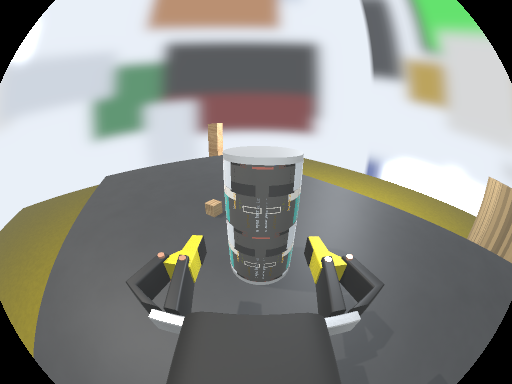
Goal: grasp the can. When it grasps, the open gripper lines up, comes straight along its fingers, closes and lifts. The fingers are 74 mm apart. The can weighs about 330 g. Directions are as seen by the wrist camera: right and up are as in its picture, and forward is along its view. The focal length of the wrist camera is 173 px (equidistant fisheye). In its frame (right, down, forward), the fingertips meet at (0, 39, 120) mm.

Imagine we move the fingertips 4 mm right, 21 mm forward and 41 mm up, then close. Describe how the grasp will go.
It's held firmly, and lifts cleanly.

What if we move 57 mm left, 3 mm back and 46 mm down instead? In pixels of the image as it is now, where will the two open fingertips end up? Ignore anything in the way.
(150, 287) and (230, 300)

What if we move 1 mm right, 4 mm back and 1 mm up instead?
(205, 245) and (308, 246)
